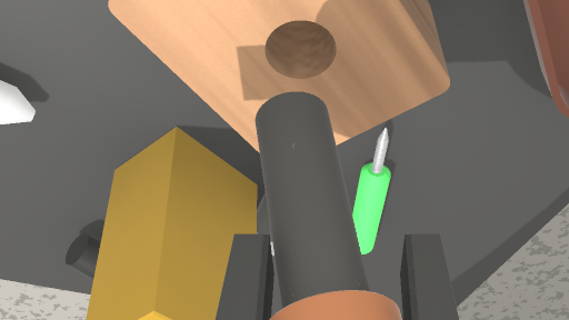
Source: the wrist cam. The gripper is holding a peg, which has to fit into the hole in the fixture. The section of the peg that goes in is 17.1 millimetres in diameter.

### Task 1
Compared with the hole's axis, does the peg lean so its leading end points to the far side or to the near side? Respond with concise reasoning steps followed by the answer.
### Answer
If it were straight, the peg would be seen about 43° from end-on
It's seen about 47° from end-on
Its rear end leans 47 - 43 = 4° to the far side, so its leading end points to the near side
Final answer: Near side
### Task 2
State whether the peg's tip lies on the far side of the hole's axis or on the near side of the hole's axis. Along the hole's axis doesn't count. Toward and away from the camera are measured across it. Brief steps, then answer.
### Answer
Leading end at [292, 118], hole at [300, 50]
Gap along the axis ≈ 17.6 mm
Pushed straight in, it lands at [290, 70]
Its miss has a component of 19.1 px to the far side
Scale that way ≈ 3.28 px/mm
Offset = 19.1 / 3.28 = 5.8 mm
Final answer: Far side
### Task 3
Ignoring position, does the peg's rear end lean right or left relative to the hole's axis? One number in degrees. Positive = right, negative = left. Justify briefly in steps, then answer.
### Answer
Leading end at [292, 118]
50 mm back along its center line: [328, 309]
If it were straight, that would be at [298, 302]
The difference has a component of 29.6 px right
At about 5.33 px/mm, that's 29.6 / 5.33 = 5.6 mm
Its rear end leans asin(5.6 / 50) = 6° that way, so its leading end points left
Final answer: +6
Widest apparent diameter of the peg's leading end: 73 px
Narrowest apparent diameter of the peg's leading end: 50 px
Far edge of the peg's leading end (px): [293, 142]
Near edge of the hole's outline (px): [299, 20]
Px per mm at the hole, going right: 4.1
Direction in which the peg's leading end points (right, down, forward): [-0.18, -0.80, 0.57]
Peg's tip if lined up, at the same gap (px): [303, 98]
